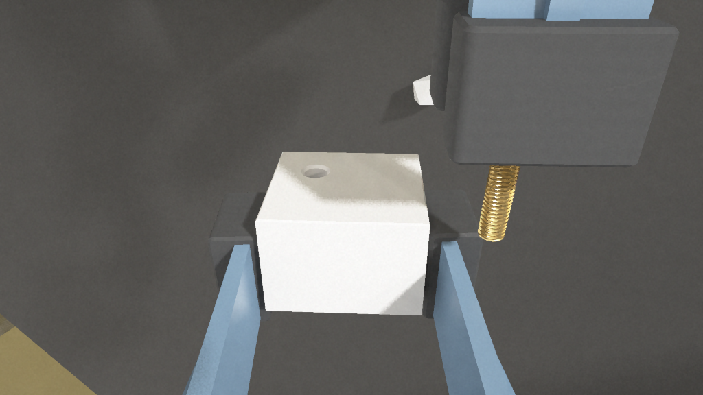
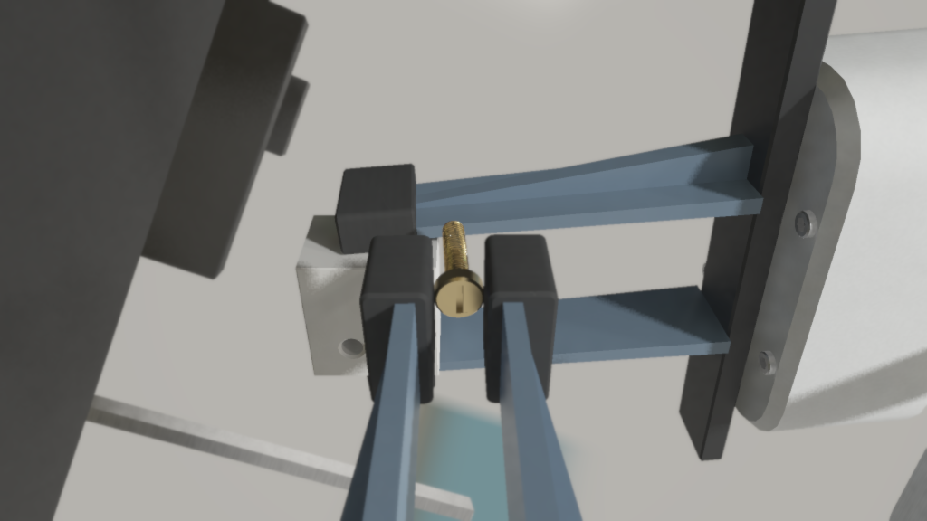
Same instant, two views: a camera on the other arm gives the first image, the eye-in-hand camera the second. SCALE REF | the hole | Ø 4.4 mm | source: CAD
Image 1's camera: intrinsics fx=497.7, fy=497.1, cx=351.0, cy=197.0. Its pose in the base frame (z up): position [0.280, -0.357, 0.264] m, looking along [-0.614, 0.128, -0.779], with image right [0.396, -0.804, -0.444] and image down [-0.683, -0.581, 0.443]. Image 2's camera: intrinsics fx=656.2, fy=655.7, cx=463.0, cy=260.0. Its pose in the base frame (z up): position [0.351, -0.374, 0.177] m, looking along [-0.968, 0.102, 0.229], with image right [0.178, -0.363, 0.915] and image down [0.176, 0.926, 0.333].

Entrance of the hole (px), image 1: (315, 171)
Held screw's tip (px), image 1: (490, 234)
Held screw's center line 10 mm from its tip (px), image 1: (502, 176)
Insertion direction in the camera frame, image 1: [0.00, 0.86, 0.50]
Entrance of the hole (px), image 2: (351, 348)
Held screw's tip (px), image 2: (453, 229)
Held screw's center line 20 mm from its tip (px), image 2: (459, 298)
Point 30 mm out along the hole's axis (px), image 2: (328, 474)
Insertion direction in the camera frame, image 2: [-0.01, -0.57, 0.82]
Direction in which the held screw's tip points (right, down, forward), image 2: [-0.06, -0.55, 0.83]
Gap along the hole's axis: 0.6 mm
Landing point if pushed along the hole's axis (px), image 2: (453, 228)
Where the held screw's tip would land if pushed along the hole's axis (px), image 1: (490, 237)
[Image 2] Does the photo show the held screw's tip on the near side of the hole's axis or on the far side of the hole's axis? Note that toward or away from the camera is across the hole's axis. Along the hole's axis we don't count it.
Near side
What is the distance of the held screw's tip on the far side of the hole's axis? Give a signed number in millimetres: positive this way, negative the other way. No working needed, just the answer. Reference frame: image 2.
-30.9
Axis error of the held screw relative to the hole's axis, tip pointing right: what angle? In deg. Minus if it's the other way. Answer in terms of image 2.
-2.6
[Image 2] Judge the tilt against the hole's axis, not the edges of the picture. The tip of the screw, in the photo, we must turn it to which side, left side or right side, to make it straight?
right
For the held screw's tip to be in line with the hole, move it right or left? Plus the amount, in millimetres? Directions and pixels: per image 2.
Left, 16.2 mm
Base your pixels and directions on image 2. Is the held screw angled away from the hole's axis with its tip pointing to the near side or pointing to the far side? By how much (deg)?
Far side, 1.5°
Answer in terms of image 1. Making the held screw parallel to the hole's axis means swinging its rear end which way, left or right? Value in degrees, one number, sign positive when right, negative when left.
-1.2
